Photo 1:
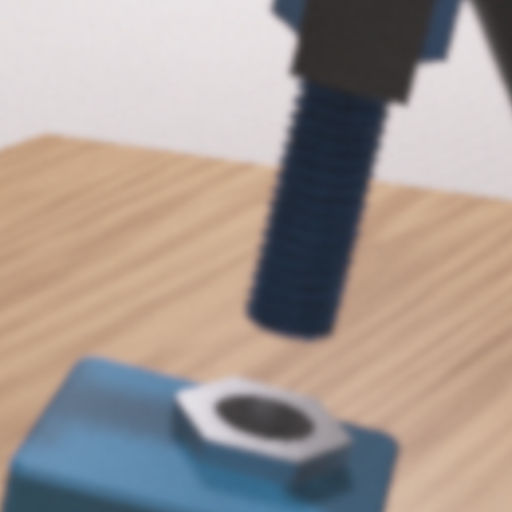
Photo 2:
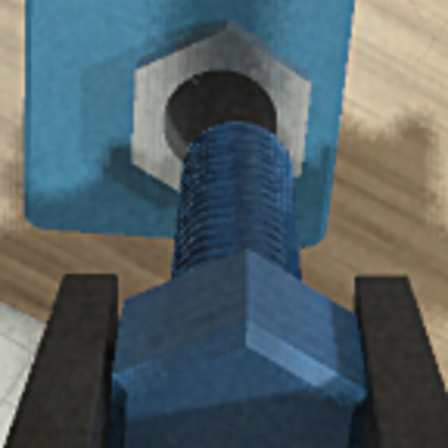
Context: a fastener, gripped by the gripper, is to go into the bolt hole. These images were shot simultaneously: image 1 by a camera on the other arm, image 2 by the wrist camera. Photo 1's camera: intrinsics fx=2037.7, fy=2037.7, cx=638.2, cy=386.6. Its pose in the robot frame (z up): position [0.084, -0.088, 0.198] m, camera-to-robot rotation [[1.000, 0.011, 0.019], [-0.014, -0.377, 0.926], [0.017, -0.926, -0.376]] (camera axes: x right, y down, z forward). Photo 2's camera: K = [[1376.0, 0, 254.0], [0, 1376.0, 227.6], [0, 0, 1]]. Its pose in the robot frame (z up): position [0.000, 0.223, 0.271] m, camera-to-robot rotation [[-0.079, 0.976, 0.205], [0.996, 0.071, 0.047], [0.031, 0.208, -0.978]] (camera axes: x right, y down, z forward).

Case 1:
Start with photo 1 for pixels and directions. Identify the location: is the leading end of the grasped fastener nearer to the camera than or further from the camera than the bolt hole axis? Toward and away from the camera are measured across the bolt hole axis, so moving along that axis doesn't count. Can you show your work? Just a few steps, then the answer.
Photo 1: tip at (288, 322), bolt hole at (264, 417)
Photo 2: tip at (236, 171), bolt hole at (220, 123)
Let g be the gap along the axis, d the offset away from photo 1's camera, and s the offset to the right in photo 1
s ≈ 0.1 mm
In photo 1 it looks 16.2 mm out along the axis: 0.91 g + 0.42 d = 16.2
In photo 2 it looks 2.6 mm across the axis (right is positive): 1.0 d + 0.01 s = 2.6
Solving: g = 16.6 mm, d = 2.6 mm
Answer: further

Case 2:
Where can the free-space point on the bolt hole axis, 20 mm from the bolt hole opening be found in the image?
(291, 309)

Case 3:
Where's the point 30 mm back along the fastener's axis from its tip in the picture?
(330, 153)

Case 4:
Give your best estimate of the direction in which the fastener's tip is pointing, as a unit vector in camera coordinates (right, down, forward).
[-0.28, 0.89, 0.36]

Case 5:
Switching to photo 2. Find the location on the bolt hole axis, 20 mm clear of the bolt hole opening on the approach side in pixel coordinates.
(218, 180)

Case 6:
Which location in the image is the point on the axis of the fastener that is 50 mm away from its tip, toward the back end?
(235, 366)

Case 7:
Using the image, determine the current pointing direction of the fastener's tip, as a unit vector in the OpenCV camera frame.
[-0.01, -0.46, 0.89]

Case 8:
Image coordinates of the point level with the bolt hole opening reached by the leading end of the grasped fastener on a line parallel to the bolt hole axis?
(237, 124)

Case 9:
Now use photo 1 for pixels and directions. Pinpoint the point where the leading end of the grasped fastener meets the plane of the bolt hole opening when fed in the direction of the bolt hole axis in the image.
(267, 411)
